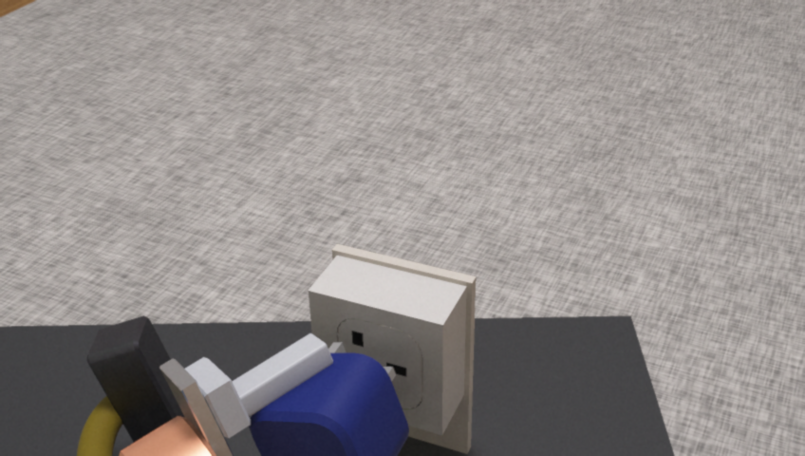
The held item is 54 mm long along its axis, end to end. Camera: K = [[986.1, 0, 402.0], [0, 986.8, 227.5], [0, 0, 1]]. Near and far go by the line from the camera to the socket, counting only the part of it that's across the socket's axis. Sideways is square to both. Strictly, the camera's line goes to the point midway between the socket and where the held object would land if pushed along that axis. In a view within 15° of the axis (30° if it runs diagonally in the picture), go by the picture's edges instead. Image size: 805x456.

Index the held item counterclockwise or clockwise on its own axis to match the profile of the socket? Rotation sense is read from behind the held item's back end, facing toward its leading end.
Clockwise
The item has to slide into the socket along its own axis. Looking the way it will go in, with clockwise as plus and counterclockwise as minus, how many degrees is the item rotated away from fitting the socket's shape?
-18°
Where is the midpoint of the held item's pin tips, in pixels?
(369, 369)
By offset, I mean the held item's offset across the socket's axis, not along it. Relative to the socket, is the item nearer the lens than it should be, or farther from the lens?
Nearer
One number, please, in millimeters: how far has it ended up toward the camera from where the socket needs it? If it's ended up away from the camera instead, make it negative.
+6.2 mm
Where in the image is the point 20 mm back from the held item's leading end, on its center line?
(348, 402)
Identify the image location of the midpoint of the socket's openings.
(379, 364)
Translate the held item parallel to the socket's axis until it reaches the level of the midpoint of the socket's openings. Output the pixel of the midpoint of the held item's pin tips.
(380, 353)
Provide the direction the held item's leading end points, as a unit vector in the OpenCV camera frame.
[0.39, -0.52, 0.76]
